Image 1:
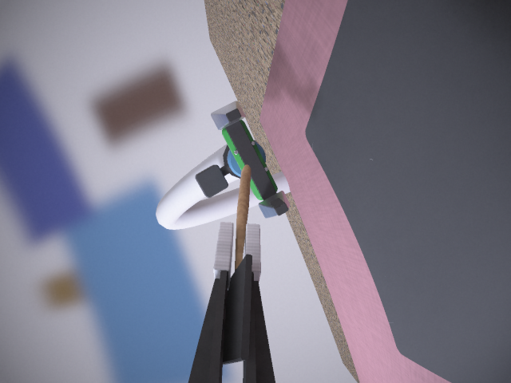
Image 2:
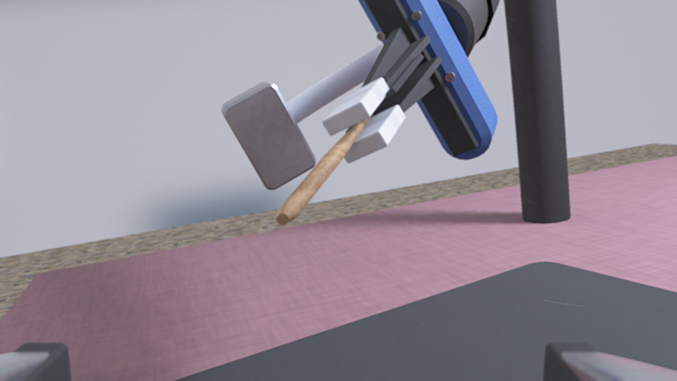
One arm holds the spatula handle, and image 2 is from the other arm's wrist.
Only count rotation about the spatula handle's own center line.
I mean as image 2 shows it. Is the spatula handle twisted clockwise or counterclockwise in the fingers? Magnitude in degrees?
counterclockwise, 15°

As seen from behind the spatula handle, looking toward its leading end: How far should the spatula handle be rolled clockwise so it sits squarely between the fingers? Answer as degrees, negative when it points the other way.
-15

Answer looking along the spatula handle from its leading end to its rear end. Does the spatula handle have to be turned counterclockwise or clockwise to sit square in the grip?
clockwise
